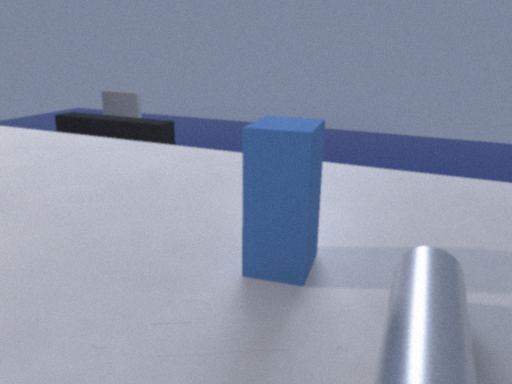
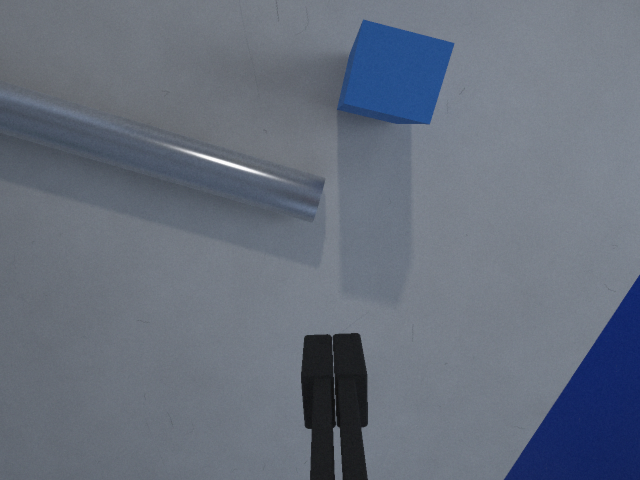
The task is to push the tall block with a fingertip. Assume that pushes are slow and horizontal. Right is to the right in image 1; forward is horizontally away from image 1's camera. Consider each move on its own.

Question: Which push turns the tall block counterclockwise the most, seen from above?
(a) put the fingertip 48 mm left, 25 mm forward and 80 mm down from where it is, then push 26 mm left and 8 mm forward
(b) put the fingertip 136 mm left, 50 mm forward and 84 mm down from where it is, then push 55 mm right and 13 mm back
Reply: (a)

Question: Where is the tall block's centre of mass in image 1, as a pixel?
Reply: (283, 197)

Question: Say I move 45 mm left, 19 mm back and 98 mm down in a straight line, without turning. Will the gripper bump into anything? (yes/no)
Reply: yes

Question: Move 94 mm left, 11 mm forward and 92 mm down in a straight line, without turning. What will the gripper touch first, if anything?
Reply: The tall block
